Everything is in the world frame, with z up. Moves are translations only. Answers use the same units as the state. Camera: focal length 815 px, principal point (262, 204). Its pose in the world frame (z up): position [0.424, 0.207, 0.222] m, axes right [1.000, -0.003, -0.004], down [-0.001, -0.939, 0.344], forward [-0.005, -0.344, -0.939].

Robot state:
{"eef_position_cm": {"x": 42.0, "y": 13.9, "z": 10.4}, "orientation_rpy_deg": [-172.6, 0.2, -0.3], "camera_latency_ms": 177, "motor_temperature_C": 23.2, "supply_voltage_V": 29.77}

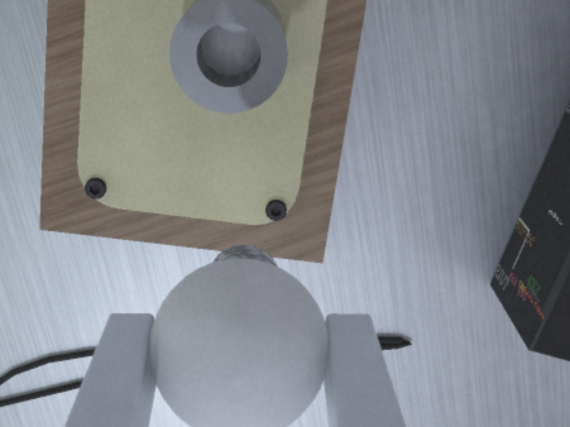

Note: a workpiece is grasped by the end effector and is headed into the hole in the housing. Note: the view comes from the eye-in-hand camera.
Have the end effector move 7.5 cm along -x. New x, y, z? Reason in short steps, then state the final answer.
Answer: Now at {"x": 42.0, "y": 13.9, "z": 10.4}
Move by {"x": -7.5, "y": 0.0, "z": 0.0}
x: 42.0 - 7.5 = 34.5
y: 13.9 + 0.0 = 13.9
z: 10.4 + 0.0 = 10.4
So: {"x": 34.5, "y": 13.9, "z": 10.4}
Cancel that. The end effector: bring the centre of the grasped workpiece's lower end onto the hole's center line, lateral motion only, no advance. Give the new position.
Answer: {"x": 41.6, "y": 17.5, "z": 10.4}
